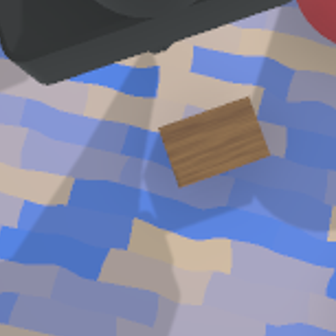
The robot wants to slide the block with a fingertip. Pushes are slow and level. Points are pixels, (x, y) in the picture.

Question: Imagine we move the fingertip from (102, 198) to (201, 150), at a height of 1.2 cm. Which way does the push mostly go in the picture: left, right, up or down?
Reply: right

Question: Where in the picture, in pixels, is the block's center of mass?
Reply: (213, 143)

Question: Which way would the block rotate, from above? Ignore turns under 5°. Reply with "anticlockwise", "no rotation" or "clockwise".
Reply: no rotation
